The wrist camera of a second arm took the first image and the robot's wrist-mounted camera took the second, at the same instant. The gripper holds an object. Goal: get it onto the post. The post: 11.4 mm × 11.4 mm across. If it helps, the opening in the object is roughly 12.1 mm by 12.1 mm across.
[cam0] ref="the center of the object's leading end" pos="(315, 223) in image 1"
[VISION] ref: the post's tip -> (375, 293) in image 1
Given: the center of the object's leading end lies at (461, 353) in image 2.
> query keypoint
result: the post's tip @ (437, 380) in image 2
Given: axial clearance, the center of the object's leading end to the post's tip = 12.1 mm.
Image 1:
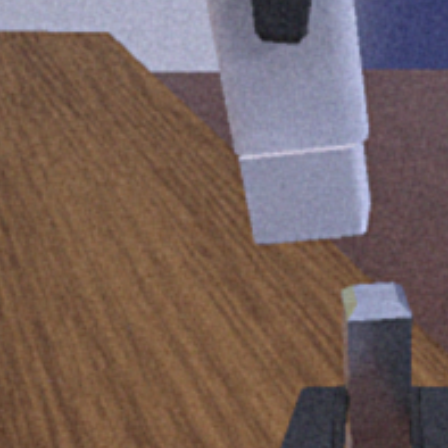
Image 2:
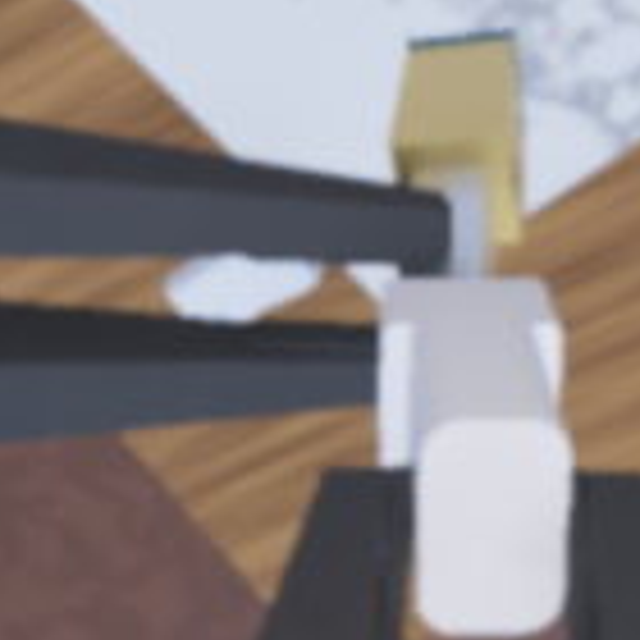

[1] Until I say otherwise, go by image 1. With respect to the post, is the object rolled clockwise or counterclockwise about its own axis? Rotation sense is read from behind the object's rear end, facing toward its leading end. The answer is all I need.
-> clockwise

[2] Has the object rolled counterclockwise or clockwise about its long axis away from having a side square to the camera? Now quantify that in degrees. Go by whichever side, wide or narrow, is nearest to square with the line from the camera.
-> 9 degrees clockwise

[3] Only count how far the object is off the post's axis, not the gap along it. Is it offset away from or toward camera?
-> Away

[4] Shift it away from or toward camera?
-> Toward

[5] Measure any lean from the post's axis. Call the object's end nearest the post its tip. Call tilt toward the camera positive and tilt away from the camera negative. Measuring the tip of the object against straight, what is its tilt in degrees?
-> +6°

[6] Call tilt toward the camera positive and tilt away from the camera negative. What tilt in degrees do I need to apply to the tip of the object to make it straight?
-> -6°
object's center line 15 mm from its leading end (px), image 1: (302, 137)
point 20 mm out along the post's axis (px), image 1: (374, 187)
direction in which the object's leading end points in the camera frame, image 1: [0.11, 0.90, 0.41]
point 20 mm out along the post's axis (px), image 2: (428, 467)
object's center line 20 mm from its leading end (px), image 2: (474, 427)
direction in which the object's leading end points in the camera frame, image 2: [-0.09, -0.36, 0.93]
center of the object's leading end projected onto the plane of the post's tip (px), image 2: (465, 306)
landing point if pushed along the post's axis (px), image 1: (318, 284)
